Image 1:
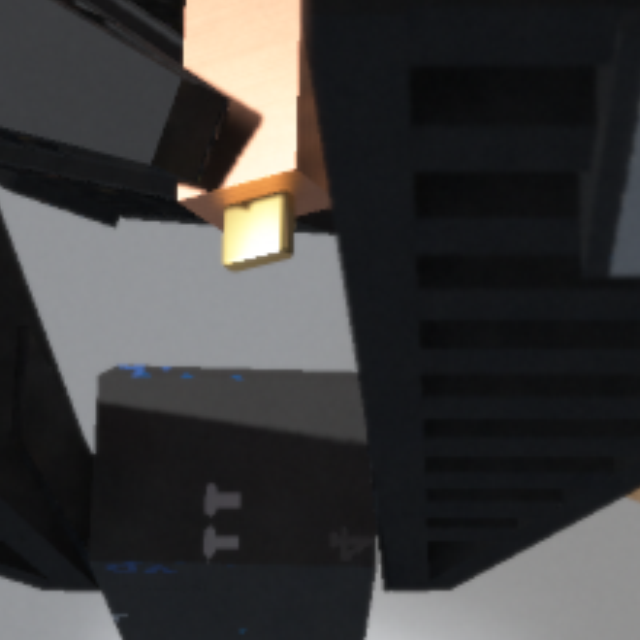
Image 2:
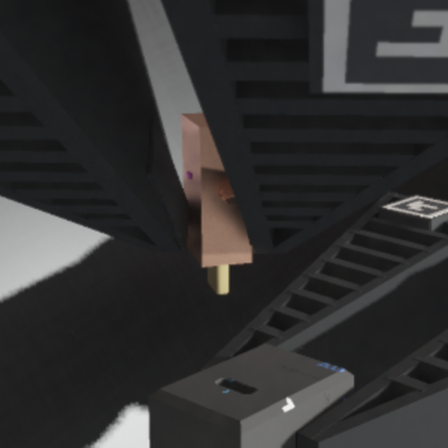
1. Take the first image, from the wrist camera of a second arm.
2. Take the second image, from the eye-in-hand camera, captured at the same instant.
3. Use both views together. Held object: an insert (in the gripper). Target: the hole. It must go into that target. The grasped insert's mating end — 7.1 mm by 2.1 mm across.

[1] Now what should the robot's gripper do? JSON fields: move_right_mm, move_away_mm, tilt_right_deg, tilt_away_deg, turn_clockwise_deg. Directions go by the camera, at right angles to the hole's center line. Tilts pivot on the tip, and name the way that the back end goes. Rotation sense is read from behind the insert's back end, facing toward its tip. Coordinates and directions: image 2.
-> {"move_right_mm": 3.2, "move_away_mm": 3.5, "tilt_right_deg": 1, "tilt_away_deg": 1, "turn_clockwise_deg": -33}
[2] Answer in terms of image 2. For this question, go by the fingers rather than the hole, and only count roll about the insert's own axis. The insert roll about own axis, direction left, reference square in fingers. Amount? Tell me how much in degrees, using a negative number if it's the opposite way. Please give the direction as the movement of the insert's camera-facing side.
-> -20.0
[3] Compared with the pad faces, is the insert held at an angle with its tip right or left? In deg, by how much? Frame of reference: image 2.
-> 0.1° left
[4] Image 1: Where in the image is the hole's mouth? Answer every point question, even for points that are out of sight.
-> (250, 444)
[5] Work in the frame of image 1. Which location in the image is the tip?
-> (257, 261)
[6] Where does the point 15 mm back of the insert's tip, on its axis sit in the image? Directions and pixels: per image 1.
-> (262, 115)
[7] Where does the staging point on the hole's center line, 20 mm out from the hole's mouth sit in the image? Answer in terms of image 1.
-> (256, 231)
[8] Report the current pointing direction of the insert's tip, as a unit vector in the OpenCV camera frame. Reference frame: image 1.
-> [0.00, 0.96, -0.27]
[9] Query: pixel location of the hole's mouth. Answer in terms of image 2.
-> (236, 385)
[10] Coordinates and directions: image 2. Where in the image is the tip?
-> (217, 287)
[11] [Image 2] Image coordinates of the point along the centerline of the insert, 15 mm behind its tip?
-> (216, 199)
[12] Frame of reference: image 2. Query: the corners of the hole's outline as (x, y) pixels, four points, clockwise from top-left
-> (212, 382), (224, 377), (259, 389), (247, 395)
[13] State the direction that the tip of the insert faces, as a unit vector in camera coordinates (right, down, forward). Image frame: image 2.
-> [-0.01, 0.96, 0.28]
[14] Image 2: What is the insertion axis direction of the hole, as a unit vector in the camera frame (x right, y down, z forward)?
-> [-0.03, 0.96, 0.26]
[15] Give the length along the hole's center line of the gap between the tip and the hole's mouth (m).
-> 0.0192
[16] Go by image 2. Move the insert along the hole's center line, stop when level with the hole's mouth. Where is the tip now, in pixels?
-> (217, 394)
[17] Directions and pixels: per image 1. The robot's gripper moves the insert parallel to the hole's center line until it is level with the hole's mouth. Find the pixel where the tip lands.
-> (251, 460)
